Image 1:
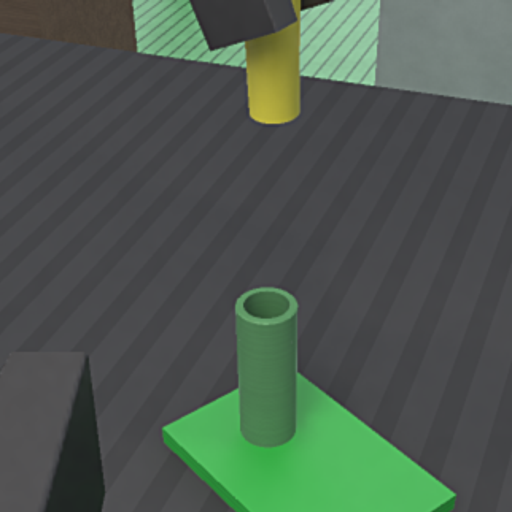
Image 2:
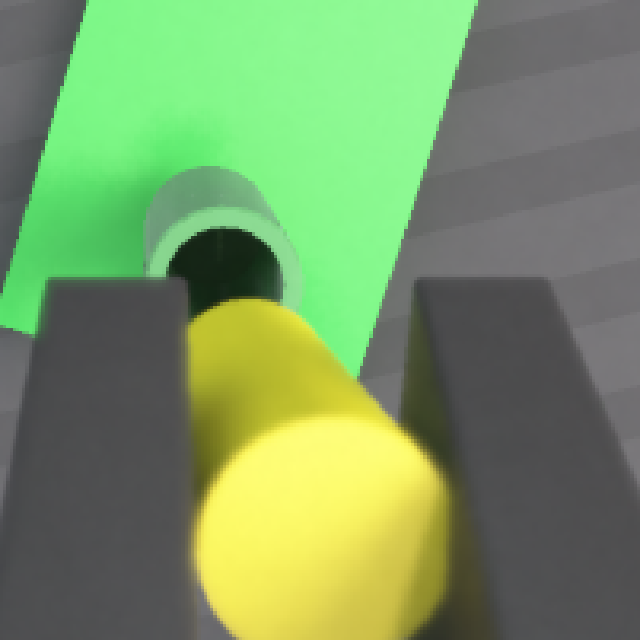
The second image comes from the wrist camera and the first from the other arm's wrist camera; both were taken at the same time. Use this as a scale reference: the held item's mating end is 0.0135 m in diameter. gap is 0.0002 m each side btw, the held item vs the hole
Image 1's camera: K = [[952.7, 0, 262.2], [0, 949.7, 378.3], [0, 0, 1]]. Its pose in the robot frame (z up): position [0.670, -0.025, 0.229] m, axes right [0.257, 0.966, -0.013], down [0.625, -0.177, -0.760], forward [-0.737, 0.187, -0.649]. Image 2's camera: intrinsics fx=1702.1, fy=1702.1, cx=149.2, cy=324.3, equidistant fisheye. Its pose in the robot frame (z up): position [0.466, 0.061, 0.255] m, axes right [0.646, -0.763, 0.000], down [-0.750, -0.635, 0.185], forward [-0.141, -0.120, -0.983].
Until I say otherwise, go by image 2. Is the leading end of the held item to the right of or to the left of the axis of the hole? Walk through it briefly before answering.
Tip at (248, 378), hole at (224, 286)
Gap along the axis ≈ 61.4 mm
Pushed straight in, it lands at (217, 262)
Its miss has a component of 6.7 px to the left
Scale that way ≈ 8.7 px/mm
Offset = 6.7 / 8.7 = 0.8 mm
Answer: left

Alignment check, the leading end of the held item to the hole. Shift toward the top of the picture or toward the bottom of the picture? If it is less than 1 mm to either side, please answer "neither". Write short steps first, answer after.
Tip at (248, 378), hole at (224, 286)
Gap along the axis ≈ 61.4 mm
Pushed straight in, it lands at (217, 262)
Its miss has a component of 23.8 px toward the top of the picture
Scale that way ≈ 8.61 px/mm
Offset = 23.8 / 8.61 = 2.8 mm
Answer: down
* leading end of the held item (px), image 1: (274, 111)
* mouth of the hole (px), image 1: (266, 304)
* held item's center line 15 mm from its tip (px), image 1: (272, 55)
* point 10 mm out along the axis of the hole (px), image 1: (266, 276)
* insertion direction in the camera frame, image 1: [0.01, 0.76, 0.65]
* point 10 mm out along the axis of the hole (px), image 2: (228, 301)
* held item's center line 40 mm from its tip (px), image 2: (319, 529)
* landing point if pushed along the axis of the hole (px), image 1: (275, 306)

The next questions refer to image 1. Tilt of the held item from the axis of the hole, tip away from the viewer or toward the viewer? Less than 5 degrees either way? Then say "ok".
ok

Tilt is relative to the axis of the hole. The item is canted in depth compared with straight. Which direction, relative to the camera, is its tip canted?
Away from the camera
